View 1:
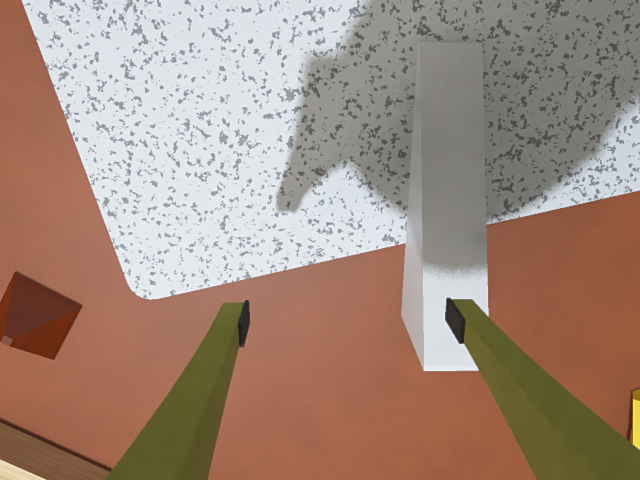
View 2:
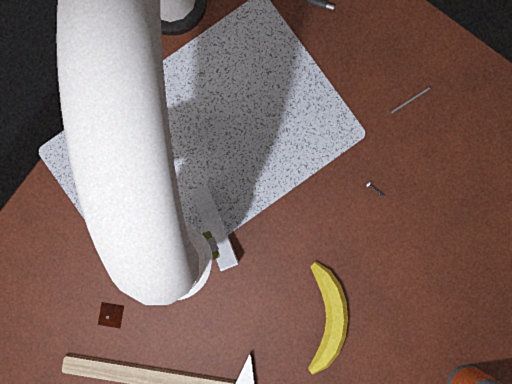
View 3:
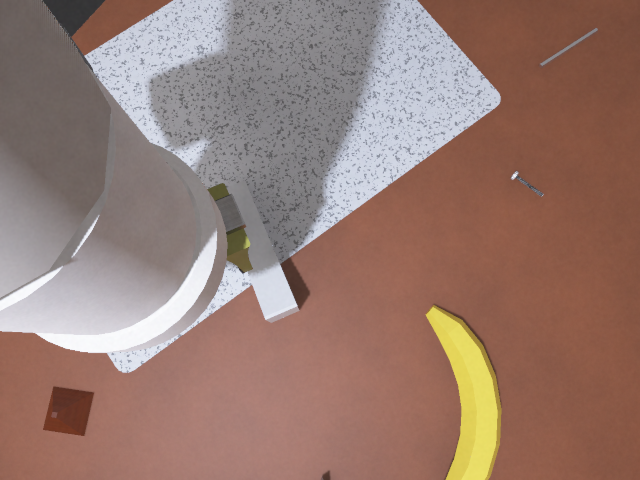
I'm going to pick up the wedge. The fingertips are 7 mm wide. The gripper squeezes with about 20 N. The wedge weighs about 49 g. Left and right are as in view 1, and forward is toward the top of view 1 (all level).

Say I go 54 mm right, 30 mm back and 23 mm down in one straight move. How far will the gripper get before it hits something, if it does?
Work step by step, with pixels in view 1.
Path of the gripper's tip: (347, 309) to (500, 361)
Height above the table: 63 mm to 40 mm
Nothing is in the way.
Answer: All the way
